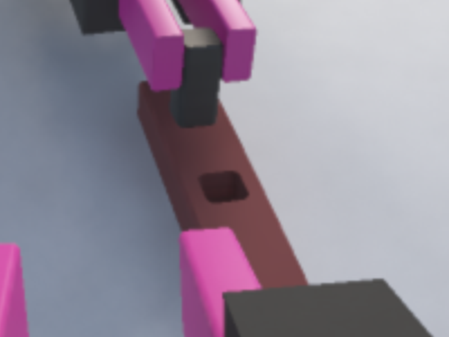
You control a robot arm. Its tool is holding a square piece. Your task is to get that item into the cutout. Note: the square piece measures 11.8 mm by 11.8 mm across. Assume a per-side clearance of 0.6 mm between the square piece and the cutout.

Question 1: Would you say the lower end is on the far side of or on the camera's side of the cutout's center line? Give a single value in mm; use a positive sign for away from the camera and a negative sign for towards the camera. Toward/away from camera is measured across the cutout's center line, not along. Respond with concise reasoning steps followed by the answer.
Lower end at [192, 117], cutout at [223, 186]
Gap along the axis ≈ 15.0 mm
Pushed straight in, it lands at [189, 157]
Its miss has a component of 25.5 px away from the camera
Scale that way ≈ 2.22 px/mm
Offset = 25.5 / 2.22 = 11.5 mm
Final answer: 11.5
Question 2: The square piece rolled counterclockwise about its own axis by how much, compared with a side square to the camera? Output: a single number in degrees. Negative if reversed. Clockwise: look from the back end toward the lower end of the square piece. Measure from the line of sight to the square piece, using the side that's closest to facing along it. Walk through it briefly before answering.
Across its lower end, its midline runs from [175, 119] to [209, 116]
Square to the camera, that would run from [175, 116] to [210, 119]
So it's rolled about 19° counterclockwise
Final answer: 19
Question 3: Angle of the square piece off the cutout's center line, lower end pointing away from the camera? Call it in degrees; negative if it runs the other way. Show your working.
Lower end at [192, 117]
20 mm back along its center line: [197, 57]
If it were straight, that would be at [197, 60]
The difference has a component of 3.8 px away from the camera
At about 2.01 px/mm, that's 3.8 / 2.01 = 1.9 mm
Its back end leans asin(1.9 / 20) = 5° that way, so its lower end points towards the camera
Final answer: -5
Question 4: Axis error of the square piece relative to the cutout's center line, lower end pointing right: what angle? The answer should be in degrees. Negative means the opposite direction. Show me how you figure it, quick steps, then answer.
Lower end at [192, 117]
20 mm back along its center line: [197, 57]
If it were straight, that would be at [197, 60]
The difference has a component of 0.9 px left
At about 3.61 px/mm, that's 0.9 / 3.61 = 0.2 mm
Its back end leans asin(0.2 / 20) = 1° that way, so its lower end points right
Final answer: 1
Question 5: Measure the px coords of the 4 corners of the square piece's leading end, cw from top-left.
[171, 110], [204, 106], [214, 125], [180, 128]
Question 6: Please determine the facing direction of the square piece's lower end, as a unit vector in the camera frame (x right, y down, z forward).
[-0.04, 0.79, 0.61]
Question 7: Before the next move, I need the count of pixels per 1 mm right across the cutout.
3.4
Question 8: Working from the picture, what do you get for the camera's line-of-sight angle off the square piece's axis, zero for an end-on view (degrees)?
58°
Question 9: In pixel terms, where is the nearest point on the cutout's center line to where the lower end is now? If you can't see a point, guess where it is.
[228, 146]
